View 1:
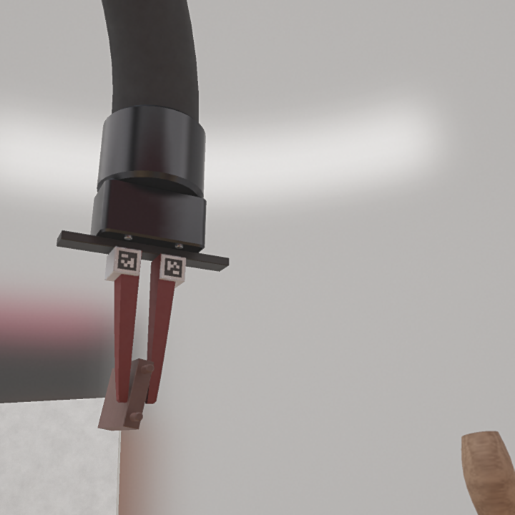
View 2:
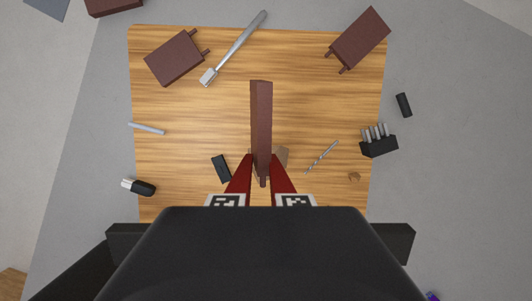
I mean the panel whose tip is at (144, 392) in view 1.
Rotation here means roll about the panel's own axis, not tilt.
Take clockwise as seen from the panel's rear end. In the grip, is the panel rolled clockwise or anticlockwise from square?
Anticlockwise

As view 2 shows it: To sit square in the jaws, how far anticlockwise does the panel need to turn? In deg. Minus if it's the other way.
-9

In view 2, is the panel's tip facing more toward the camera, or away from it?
Away

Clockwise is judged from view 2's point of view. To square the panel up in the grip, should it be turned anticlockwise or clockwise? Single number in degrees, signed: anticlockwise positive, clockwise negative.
-9
